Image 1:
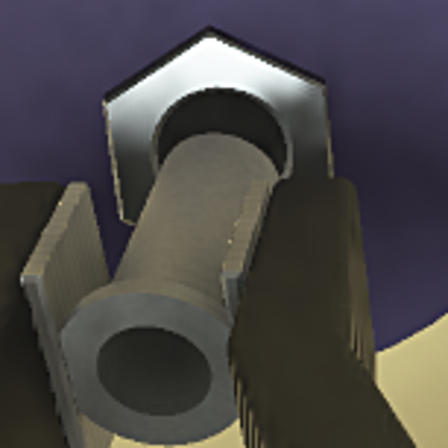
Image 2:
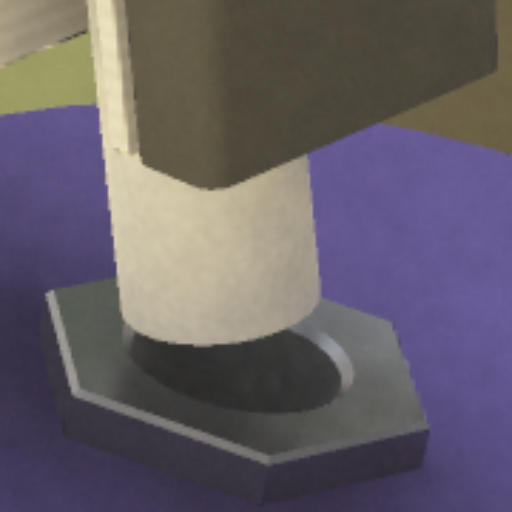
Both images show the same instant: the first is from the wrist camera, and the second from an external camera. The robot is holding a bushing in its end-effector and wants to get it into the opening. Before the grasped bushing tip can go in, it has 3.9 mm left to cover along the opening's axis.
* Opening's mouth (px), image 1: (222, 154)
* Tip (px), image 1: (221, 186)
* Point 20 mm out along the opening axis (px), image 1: (221, 222)
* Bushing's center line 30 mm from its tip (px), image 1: (155, 368)
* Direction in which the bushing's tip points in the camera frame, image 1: [-0.02, -0.57, 0.82]
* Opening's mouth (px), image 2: (238, 354)
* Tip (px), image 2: (220, 300)
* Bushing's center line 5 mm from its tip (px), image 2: (213, 225)
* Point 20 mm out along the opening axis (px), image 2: (300, 59)
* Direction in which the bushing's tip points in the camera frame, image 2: [0.08, 0.88, 0.47]
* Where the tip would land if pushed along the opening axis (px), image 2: (209, 357)
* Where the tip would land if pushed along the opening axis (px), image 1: (221, 173)
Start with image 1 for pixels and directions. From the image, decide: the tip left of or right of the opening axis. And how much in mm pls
Left, 0.1 mm
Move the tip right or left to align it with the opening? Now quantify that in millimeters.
Right, 0.1 mm
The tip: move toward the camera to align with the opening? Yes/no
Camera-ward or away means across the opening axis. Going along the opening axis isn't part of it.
Yes
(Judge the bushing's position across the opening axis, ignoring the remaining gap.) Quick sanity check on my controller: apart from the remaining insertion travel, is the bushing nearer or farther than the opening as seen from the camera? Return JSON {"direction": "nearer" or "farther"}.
{"direction": "farther"}
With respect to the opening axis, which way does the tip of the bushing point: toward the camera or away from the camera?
Toward
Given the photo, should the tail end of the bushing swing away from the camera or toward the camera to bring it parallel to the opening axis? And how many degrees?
Toward, 13°
